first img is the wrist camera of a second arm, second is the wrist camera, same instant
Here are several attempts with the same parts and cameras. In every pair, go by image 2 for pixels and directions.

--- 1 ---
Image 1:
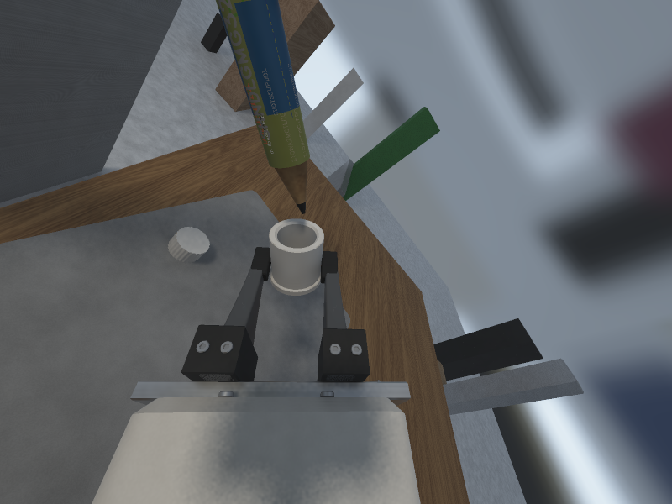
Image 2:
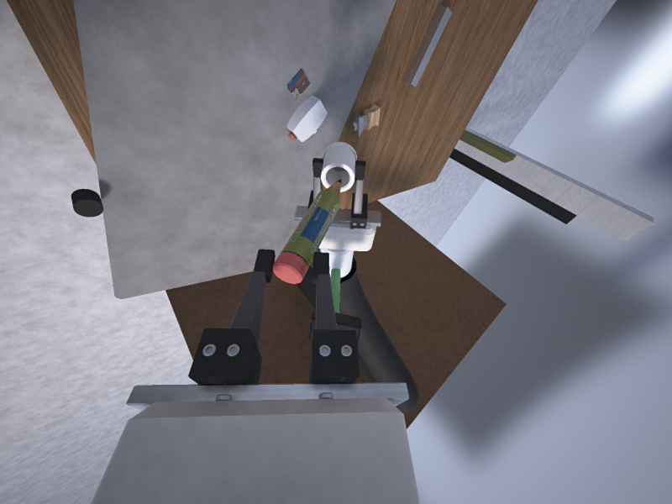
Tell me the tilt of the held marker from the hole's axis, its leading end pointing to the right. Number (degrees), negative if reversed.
15
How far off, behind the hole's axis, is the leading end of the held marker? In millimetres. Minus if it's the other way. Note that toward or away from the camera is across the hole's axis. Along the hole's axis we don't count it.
-5.5
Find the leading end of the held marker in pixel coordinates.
(340, 180)
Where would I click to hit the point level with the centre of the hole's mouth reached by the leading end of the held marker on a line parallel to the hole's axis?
(341, 173)

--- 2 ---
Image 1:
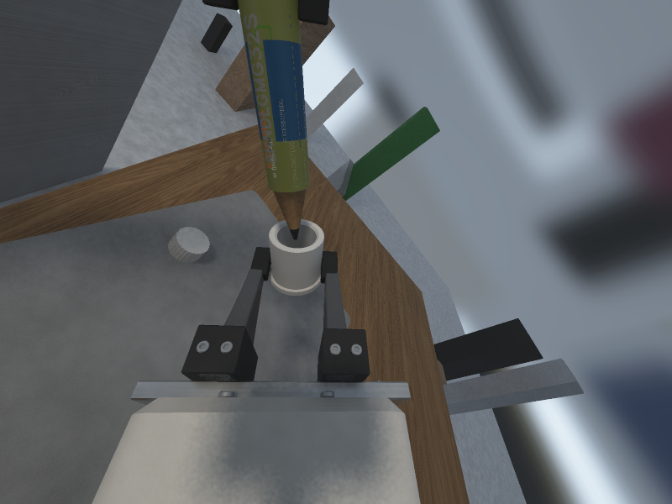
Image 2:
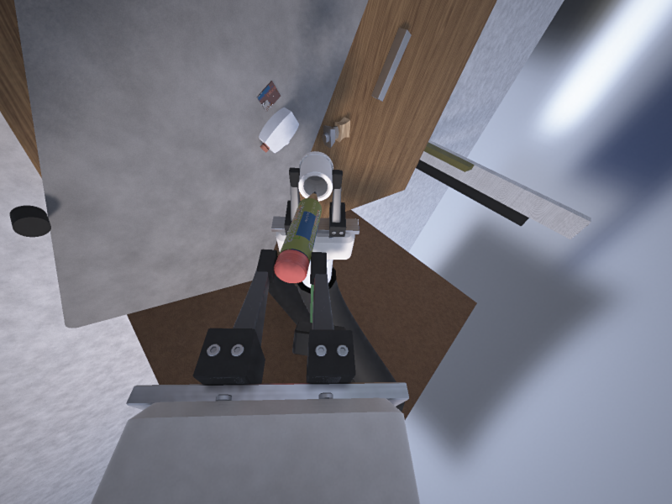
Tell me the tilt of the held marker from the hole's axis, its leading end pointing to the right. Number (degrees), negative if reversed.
7
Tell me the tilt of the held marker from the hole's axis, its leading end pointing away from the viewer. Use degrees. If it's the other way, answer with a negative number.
8
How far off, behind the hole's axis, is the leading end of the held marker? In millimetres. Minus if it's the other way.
4.9
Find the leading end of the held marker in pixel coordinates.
(315, 192)
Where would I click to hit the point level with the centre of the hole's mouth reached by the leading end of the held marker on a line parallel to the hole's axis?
(315, 192)

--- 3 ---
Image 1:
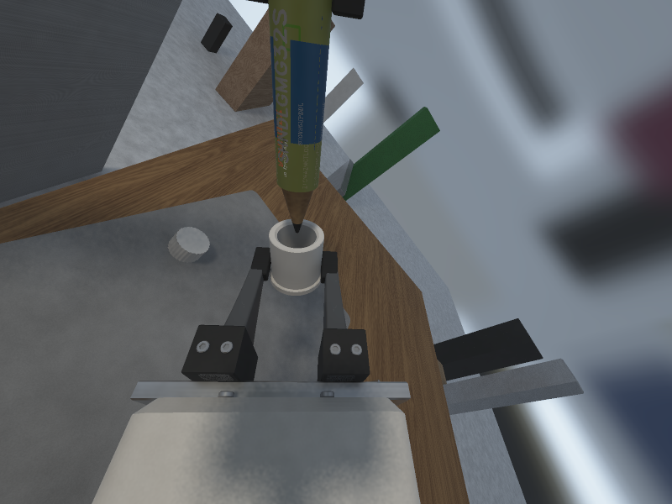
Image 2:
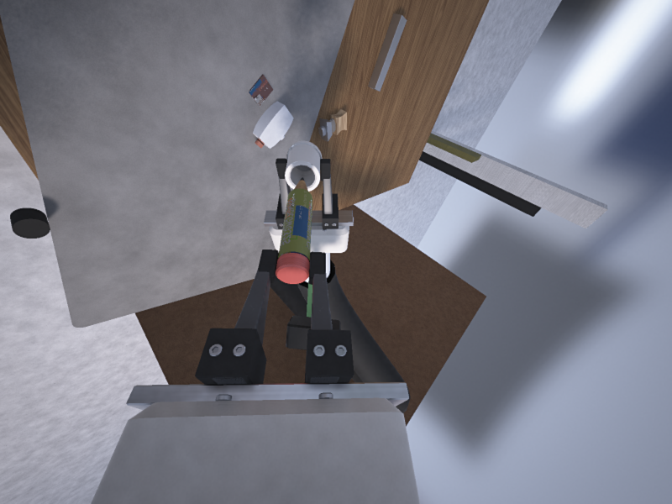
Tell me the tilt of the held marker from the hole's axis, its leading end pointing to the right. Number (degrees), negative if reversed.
0
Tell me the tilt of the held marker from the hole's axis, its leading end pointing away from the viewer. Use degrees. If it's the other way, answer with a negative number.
0
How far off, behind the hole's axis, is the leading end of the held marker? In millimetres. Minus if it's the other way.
0.0
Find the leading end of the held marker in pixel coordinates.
(302, 178)
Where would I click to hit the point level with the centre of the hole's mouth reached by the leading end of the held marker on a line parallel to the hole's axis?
(302, 177)

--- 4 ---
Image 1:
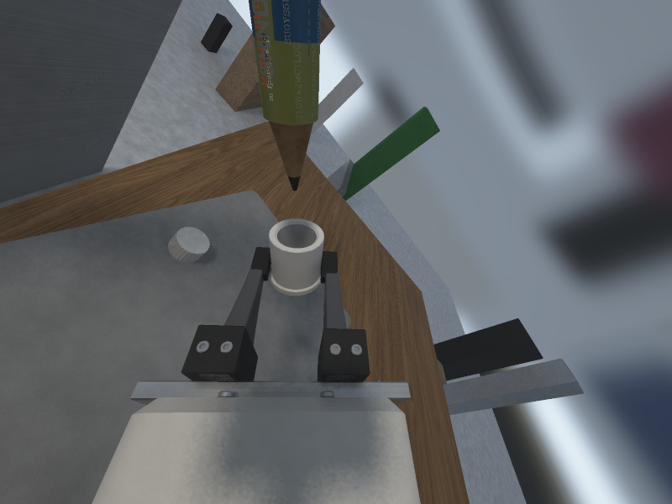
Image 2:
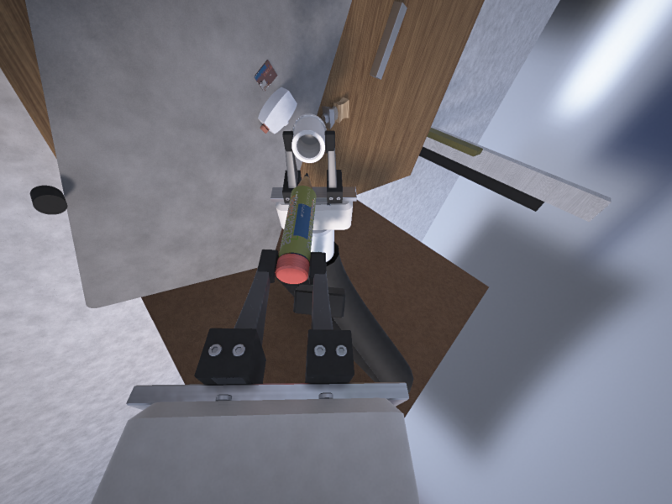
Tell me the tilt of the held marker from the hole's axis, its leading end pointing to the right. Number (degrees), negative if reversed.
2
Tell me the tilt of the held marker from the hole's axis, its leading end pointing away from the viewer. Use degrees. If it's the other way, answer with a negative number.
-3
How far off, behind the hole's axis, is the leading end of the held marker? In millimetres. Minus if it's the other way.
7.9
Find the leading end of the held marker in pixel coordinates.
(307, 174)
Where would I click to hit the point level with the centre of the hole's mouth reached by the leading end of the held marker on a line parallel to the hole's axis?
(308, 156)

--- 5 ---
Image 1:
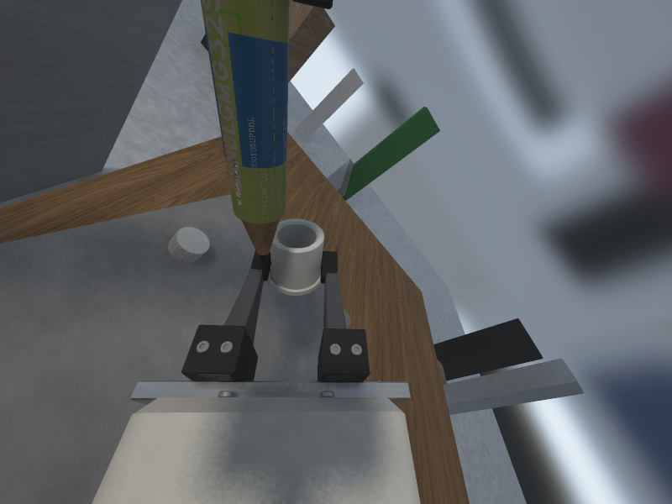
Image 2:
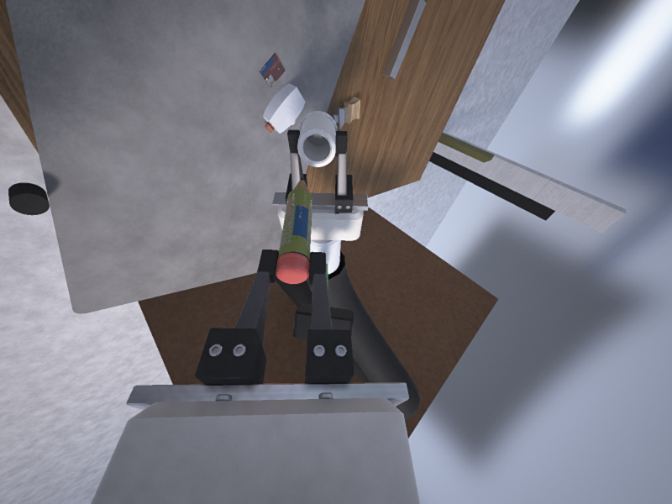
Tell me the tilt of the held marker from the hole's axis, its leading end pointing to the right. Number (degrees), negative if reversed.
-2
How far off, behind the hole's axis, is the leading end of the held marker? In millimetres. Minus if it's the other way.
26.0
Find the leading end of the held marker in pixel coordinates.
(302, 178)
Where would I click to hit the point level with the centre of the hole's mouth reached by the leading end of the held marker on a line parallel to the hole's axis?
(302, 177)

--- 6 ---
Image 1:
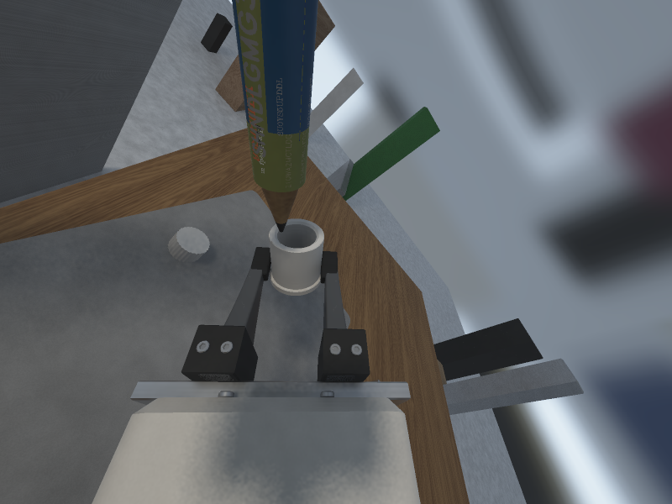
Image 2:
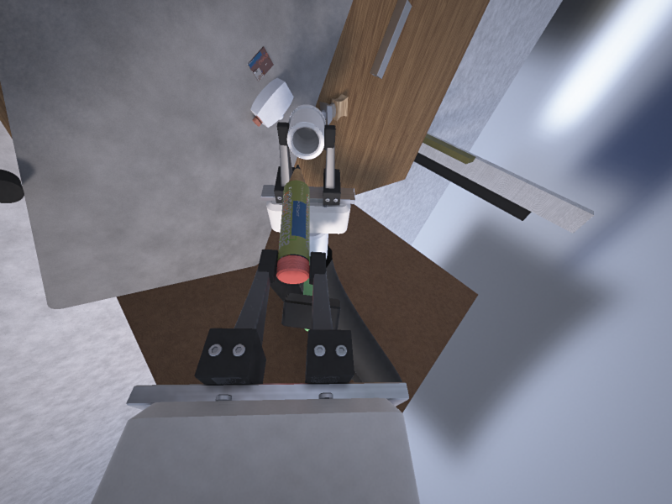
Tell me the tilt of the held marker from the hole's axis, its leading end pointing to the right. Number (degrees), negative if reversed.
-3
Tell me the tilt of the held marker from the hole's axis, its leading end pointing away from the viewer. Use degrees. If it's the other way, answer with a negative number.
-8
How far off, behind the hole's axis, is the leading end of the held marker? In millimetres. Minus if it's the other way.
14.3
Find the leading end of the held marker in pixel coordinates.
(297, 165)
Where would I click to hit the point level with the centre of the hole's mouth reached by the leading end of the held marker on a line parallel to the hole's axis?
(298, 158)
